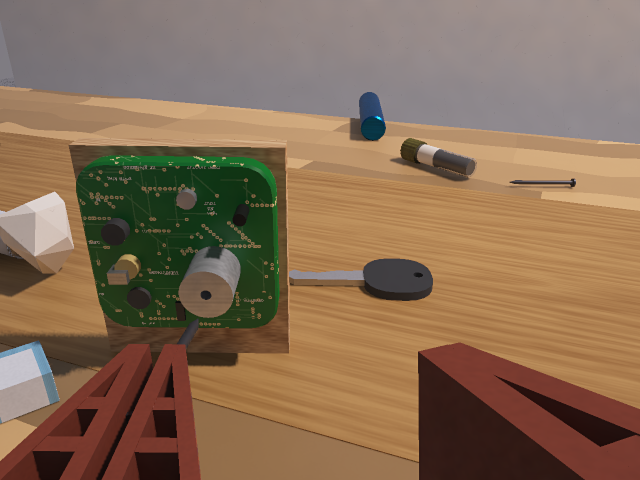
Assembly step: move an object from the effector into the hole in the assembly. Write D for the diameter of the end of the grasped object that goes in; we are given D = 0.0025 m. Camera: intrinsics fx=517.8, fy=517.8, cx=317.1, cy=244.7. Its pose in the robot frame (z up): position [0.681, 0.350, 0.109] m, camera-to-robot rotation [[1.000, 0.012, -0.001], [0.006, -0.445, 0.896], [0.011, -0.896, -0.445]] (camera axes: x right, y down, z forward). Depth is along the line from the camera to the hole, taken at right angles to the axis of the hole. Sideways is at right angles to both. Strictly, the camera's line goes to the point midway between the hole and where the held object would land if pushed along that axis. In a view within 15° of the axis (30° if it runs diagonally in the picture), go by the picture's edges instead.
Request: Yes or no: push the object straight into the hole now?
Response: No. Tilt the object's back end 5.9° right and 4.5° farther from the camera, pivoting on its tip. Shift the object 0.7 mm closer to the camera. Then push it straight in.
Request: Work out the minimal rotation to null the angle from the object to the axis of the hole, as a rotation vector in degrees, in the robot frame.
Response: [6, 0, 4]
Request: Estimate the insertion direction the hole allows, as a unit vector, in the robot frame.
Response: [0.00, 1.00, 0.00]
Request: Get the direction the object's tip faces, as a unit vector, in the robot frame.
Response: [0.07, 0.99, -0.11]
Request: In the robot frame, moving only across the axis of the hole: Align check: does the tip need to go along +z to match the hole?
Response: yes
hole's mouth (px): (205, 295)
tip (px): (198, 319)
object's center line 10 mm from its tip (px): (185, 340)
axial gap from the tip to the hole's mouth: 10.0 mm
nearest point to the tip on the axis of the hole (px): (197, 316)
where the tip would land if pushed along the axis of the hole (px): (206, 297)
